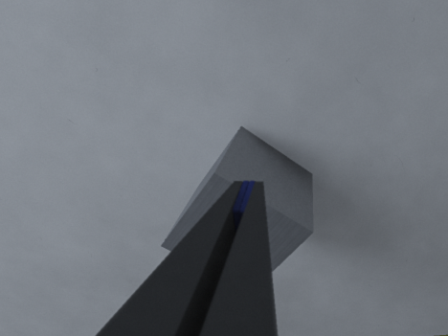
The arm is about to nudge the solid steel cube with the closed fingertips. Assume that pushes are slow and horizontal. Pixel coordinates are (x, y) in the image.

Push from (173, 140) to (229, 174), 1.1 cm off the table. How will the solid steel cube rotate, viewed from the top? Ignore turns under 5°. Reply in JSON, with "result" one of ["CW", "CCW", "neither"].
{"result": "neither"}
